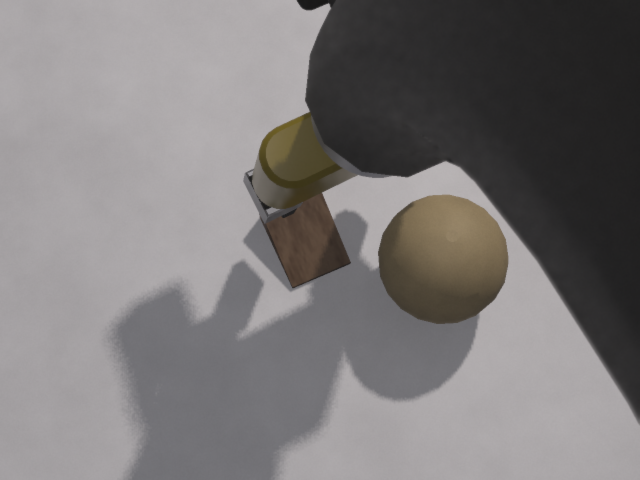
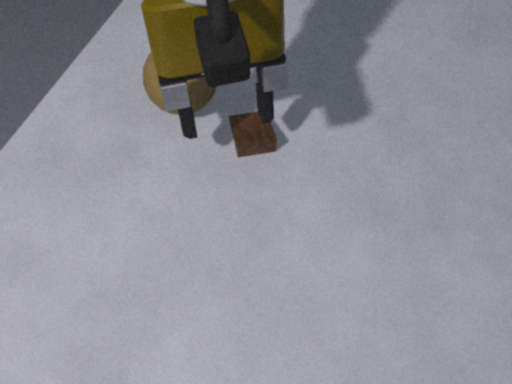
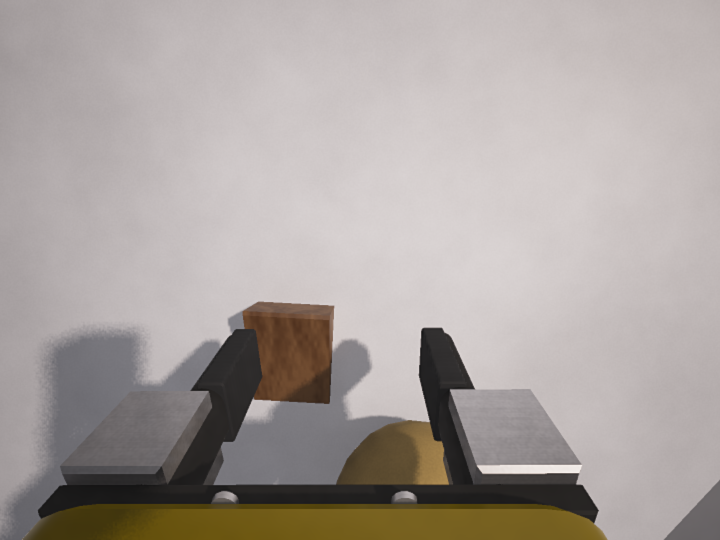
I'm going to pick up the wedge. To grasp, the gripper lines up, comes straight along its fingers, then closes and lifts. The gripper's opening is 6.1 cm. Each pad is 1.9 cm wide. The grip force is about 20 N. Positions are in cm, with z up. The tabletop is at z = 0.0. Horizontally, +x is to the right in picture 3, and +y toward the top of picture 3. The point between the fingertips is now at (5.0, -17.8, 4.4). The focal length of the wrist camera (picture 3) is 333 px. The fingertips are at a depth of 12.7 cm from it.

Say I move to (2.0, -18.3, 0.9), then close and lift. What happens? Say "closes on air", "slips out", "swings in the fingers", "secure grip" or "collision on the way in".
secure grip

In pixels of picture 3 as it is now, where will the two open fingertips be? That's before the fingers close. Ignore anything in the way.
(221, 339) and (347, 338)

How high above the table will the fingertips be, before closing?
0.9 cm

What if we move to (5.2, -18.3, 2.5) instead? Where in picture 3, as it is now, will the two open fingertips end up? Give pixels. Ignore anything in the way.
(277, 350) and (416, 349)

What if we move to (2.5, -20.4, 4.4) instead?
(198, 420) and (354, 419)
